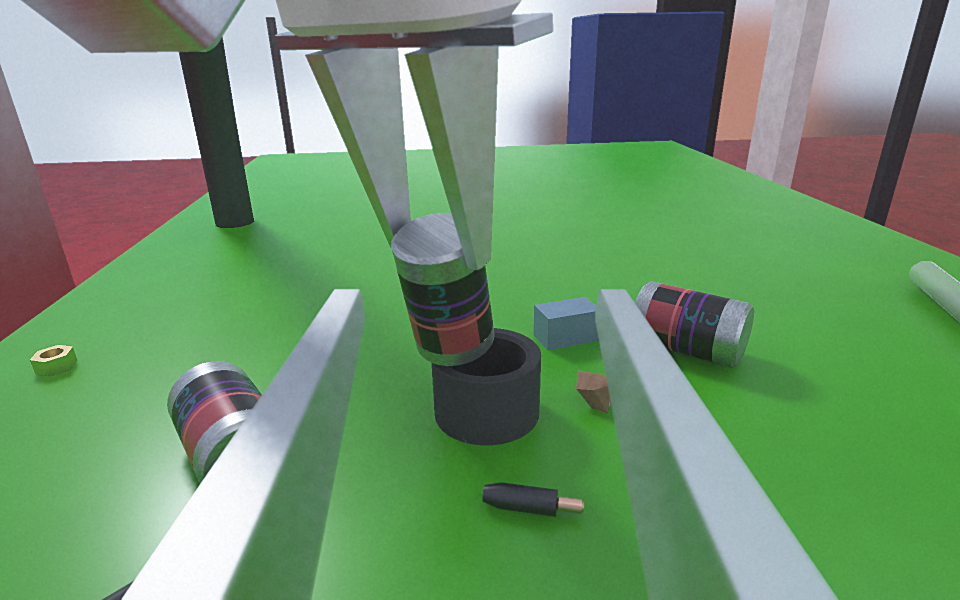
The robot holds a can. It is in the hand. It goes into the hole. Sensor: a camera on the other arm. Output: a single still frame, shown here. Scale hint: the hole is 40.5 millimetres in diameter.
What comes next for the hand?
Swing the can's tail end 6 deg to the right and 14 deg further from the camera, pivoting on its lower end. Move the can 15 mm to the right. Then push it straight in.
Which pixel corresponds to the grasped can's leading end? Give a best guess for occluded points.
(455, 340)
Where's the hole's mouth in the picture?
(486, 352)
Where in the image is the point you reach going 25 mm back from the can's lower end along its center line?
(448, 301)
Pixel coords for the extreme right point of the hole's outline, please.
(525, 351)
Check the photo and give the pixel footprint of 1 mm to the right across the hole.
2.0
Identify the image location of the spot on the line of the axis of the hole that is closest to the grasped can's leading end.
(485, 339)
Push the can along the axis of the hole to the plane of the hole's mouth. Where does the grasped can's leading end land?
(456, 353)
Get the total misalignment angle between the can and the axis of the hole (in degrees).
15
